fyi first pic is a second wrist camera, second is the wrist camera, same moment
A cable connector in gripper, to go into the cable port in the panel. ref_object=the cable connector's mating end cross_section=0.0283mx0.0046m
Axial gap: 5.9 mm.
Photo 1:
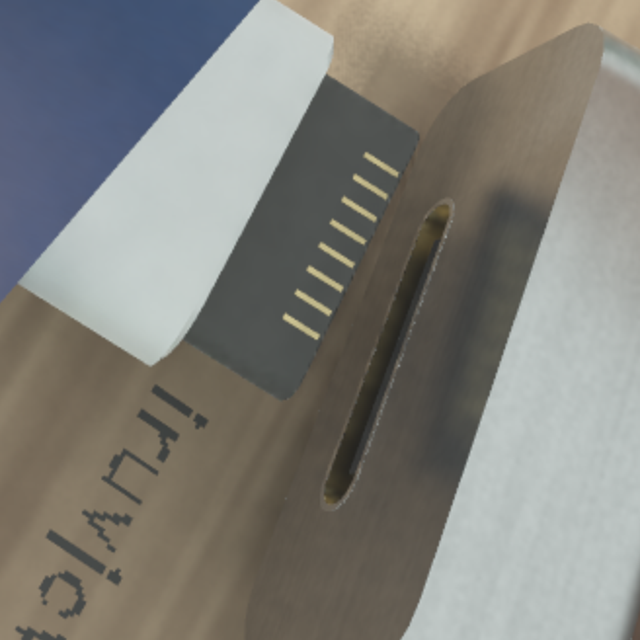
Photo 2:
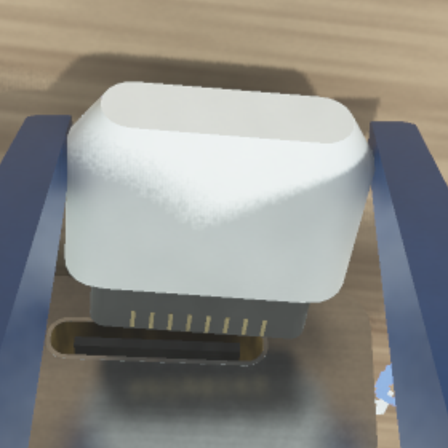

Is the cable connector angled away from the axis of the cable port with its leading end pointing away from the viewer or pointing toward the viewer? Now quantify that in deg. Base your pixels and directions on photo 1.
5° toward

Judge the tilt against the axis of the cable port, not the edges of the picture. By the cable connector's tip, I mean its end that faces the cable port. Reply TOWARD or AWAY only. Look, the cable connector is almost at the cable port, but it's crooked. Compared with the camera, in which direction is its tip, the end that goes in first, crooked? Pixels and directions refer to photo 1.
TOWARD

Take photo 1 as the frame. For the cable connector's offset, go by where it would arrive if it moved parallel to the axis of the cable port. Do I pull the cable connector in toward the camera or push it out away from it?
Pull it in toward the camera, 1.8 mm.

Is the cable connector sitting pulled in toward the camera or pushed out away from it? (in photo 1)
Pushed out away from the camera, 1.8 mm.

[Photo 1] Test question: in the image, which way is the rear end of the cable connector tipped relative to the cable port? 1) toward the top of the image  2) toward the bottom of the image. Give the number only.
1

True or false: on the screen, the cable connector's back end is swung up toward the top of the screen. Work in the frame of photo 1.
True

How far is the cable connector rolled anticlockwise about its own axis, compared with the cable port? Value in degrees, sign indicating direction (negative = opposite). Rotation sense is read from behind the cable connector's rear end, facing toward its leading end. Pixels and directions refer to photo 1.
1
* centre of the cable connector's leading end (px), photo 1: (353, 262)
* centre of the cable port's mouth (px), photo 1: (388, 348)
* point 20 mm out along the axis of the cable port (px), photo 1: (191, 242)
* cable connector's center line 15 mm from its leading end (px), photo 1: (210, 172)
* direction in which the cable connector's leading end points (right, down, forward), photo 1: [0.85, 0.53, 0.02]
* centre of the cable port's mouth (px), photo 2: (156, 341)
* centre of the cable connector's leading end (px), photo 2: (197, 318)
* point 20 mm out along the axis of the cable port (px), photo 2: (152, 255)
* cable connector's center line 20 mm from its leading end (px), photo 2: (211, 222)
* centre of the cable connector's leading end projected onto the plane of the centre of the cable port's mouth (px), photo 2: (197, 342)
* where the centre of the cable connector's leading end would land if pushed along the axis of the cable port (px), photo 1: (409, 293)

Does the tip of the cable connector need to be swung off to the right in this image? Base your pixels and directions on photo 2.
Yes.

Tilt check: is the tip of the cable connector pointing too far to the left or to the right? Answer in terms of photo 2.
left
